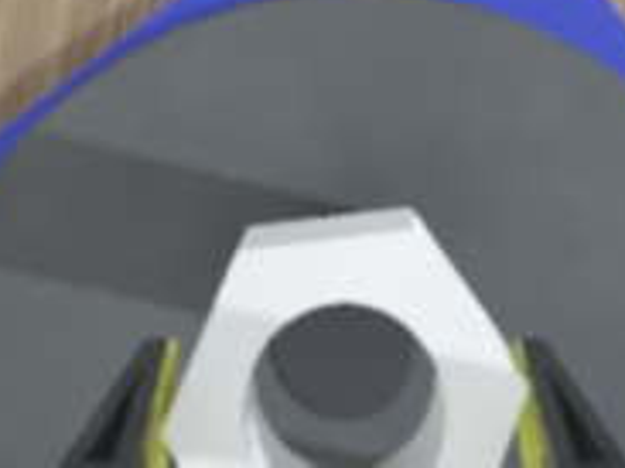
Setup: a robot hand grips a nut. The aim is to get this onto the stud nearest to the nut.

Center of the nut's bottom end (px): (344, 369)
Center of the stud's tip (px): (344, 341)
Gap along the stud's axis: 23.9 mm
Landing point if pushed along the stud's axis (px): (345, 308)
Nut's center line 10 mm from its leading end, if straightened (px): (344, 400)
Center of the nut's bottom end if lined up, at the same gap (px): (344, 406)

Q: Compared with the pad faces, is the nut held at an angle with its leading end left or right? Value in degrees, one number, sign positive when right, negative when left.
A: 0

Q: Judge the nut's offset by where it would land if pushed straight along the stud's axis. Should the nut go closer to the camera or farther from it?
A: Farther

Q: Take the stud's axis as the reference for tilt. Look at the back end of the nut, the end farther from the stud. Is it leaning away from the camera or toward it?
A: Toward it

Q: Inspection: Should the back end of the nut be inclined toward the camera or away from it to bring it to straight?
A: The back end should be inclined 4° away from the camera.
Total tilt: 4°
